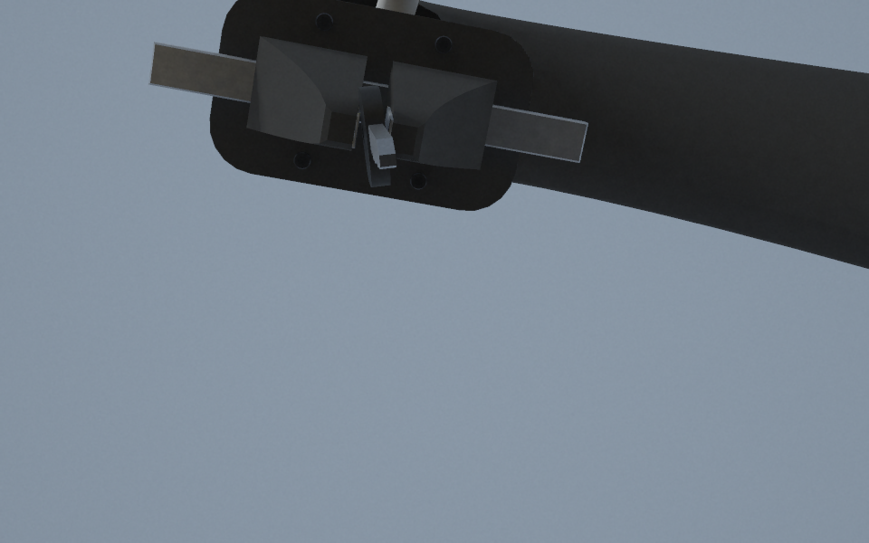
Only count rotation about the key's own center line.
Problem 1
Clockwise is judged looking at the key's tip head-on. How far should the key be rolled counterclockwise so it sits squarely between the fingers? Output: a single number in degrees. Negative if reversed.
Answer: -16
